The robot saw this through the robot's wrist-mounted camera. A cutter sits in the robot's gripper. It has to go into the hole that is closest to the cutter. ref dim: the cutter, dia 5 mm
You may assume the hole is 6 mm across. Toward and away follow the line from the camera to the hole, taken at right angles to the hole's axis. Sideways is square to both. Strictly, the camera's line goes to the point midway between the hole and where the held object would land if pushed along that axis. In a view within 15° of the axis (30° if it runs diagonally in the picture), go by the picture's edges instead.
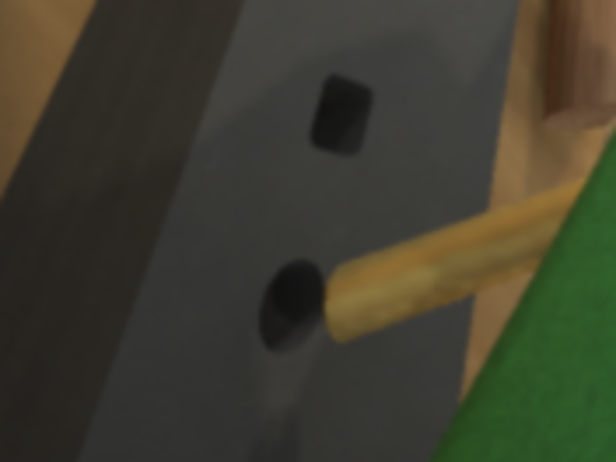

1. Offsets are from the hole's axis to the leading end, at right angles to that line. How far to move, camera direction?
1 mm away from the camera.

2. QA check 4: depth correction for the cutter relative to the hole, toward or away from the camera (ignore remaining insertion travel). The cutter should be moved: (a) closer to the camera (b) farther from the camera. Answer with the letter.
b

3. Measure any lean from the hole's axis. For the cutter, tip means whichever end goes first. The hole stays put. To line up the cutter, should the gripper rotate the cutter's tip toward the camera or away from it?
Rotate the tip 15° away from the camera.

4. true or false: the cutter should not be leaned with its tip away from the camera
false

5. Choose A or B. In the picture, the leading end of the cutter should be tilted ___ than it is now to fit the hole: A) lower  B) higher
B

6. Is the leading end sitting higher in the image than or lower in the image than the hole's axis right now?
Lower

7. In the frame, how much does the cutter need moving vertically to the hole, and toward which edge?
1 mm, toward the top edge
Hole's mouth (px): (293, 305)
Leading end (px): (336, 305)
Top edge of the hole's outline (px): (297, 259)
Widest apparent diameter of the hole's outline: 99 px
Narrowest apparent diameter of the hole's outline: 61 px
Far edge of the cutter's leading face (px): (350, 302)
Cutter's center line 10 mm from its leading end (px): (478, 253)
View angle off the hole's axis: 48 degrees
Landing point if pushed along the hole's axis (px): (280, 319)
